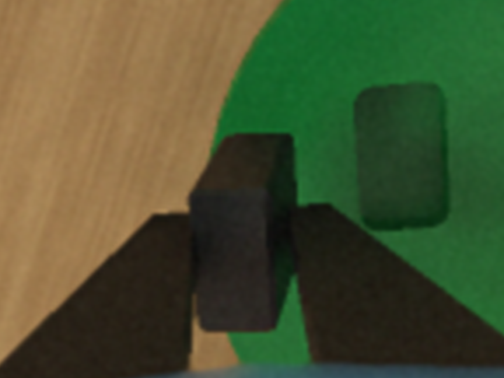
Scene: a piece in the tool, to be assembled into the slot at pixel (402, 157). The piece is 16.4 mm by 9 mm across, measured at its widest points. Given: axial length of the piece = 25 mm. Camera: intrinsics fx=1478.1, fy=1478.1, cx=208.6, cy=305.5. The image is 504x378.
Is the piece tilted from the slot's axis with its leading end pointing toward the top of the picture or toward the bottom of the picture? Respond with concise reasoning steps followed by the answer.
Leading end at (261, 196)
20 mm back along its center line: (238, 249)
If it were straight, that would be at (266, 236)
The difference has a component of 13.6 px toward the bottom of the picture
At about 8.78 px/mm, that's 13.6 / 8.78 = 1.5 mm
Its rear end leans asin(1.5 / 20) = 4° that way, so its leading end points toward the top of the picture
Final answer: up
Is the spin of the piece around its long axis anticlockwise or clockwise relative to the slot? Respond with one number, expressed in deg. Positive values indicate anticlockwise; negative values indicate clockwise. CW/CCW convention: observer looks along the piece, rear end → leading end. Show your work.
Across its leading end, its midline runs from (231, 197) to (292, 196)
Matched to the slot, that would run from (231, 198) to (292, 195)
So it's rolled about 1° clockwise
Final answer: -1
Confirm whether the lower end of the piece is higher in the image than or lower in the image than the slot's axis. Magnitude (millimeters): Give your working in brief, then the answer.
Leading end at (261, 196), slot at (402, 157)
Gap along the axis ≈ 13.1 mm
Pushed straight in, it lands at (259, 175)
Its miss has a component of 17.4 px toward the bottom of the picture
Scale that way ≈ 7.5 px/mm
Offset = 17.4 / 7.5 = 2.3 mm
Final answer: lower, 2.3 mm
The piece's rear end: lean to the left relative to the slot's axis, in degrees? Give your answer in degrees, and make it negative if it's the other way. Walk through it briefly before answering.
Leading end at (261, 196)
20 mm back along its center line: (238, 249)
If it were straight, that would be at (266, 236)
The difference has a component of 27.9 px to the left
At about 9.06 px/mm, that's 27.9 / 9.06 = 3.1 mm
Its rear end leans asin(3.1 / 20) = 9° that way, so its leading end points to the right
Final answer: 9
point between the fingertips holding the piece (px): (242, 227)
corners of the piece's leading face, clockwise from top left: (226, 138), (289, 136), (295, 254), (235, 255)
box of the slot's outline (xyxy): [352, 79, 451, 233]
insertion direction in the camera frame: [0.01, -0.29, 0.96]
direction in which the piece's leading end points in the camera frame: [0.16, -0.36, 0.92]
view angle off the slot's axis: 13 degrees
